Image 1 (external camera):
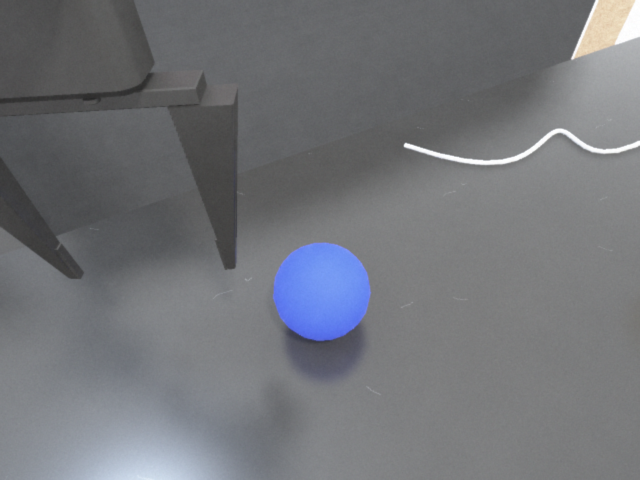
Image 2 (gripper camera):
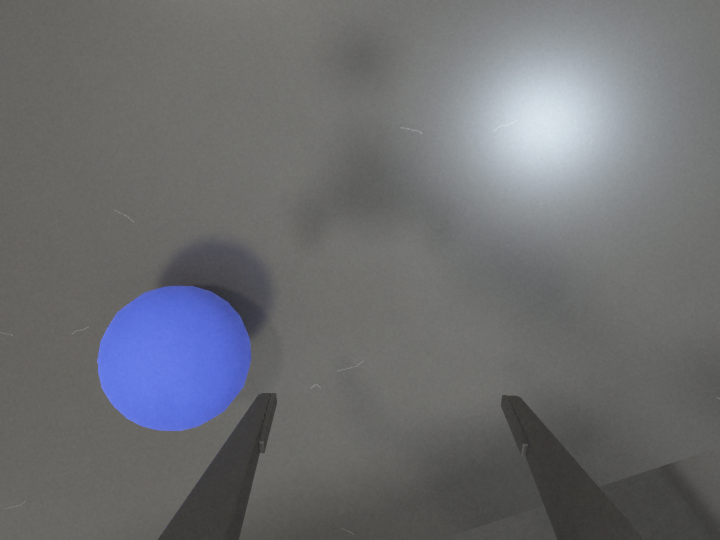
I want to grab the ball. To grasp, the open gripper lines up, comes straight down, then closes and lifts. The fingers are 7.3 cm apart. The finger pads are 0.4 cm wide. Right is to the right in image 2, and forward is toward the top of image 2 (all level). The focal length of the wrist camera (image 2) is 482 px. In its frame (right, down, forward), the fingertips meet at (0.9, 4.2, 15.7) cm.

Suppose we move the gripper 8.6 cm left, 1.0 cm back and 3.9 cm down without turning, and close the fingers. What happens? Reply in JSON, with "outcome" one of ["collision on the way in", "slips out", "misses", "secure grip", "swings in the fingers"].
{"outcome": "secure grip"}

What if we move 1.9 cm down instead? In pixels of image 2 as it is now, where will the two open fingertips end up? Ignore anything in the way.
(285, 363) and (486, 365)
